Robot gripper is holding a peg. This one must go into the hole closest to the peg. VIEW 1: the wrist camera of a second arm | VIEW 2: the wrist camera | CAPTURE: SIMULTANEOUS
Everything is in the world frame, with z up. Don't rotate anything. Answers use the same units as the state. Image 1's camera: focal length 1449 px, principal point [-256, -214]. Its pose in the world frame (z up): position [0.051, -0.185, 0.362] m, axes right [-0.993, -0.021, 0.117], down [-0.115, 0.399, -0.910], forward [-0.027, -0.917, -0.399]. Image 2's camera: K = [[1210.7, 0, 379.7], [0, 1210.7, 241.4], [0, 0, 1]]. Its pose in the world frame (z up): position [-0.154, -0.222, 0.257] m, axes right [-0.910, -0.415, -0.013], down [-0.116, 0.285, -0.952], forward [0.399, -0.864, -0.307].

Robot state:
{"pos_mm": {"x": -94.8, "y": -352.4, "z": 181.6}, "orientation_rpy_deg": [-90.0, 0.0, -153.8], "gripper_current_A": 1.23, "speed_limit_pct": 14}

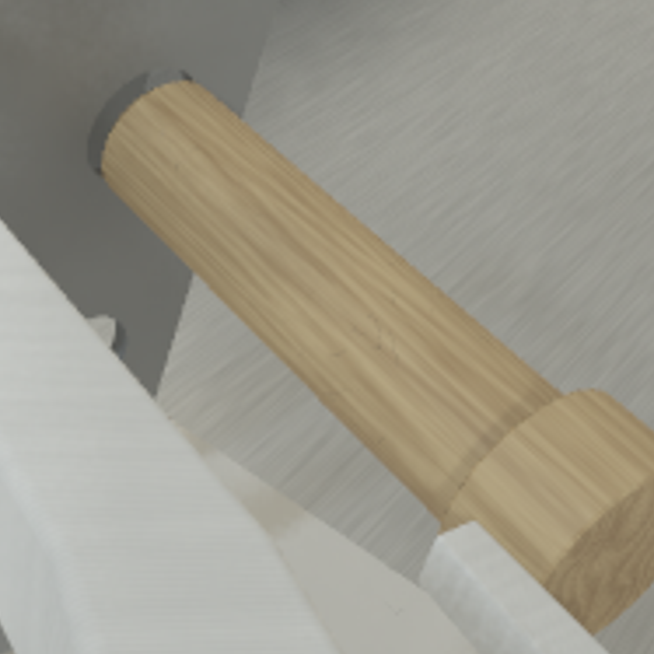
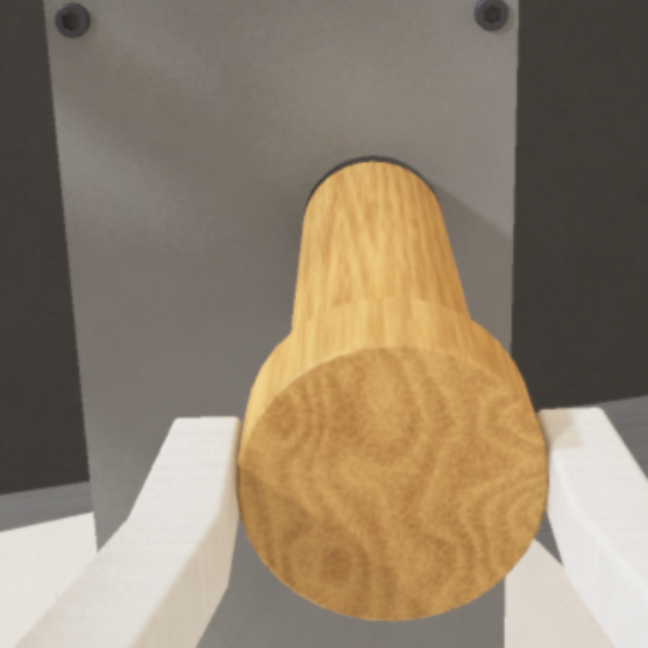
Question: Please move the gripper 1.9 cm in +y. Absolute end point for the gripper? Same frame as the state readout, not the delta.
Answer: {"x": -94.8, "y": -333.4, "z": 181.6}

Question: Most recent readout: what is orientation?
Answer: [-90.0, 0.0, -153.8]
